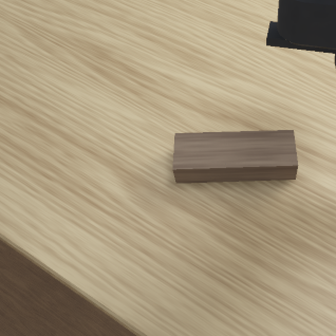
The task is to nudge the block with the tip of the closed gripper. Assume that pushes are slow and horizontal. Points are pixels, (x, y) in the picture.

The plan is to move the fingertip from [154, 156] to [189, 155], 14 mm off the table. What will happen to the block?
It slides along with almost no turn.
